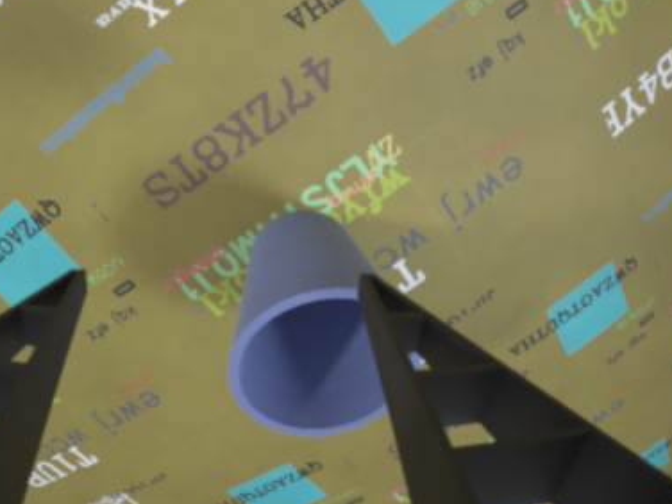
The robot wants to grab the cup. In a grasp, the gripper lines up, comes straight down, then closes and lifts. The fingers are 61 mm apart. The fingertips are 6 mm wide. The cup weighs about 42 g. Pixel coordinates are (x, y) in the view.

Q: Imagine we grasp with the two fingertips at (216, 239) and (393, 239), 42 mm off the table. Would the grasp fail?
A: Yes
